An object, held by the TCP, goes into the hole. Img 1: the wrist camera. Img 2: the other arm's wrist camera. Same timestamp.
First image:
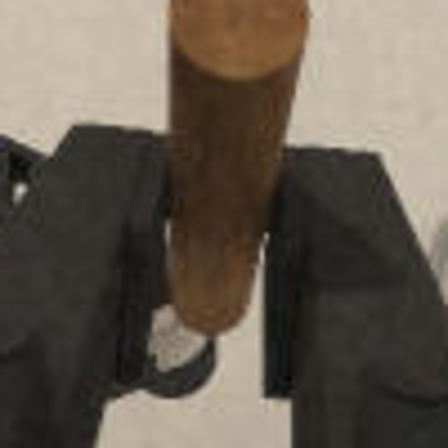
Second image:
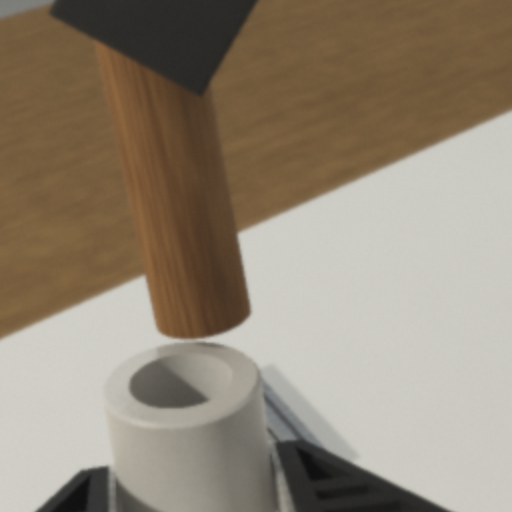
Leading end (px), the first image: x=210, y=296
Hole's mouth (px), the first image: x=145, y=273
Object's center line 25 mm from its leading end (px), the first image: x=216, y=238
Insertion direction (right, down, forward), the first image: [0.00, 0.37, 0.93]
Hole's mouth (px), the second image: x=180, y=380
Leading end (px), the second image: x=203, y=317
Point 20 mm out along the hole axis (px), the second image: x=154, y=208
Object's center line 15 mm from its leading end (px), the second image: x=178, y=193
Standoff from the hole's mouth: 2.2 mm
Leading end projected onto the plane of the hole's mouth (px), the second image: x=205, y=333
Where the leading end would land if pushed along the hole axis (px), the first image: x=211, y=300

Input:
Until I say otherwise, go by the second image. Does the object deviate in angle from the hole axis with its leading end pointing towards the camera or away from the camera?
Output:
Towards

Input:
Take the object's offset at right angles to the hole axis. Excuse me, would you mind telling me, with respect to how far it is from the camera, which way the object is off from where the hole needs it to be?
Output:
Too far from the camera

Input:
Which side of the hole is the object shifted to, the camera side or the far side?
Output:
The far side, 9.3 mm.
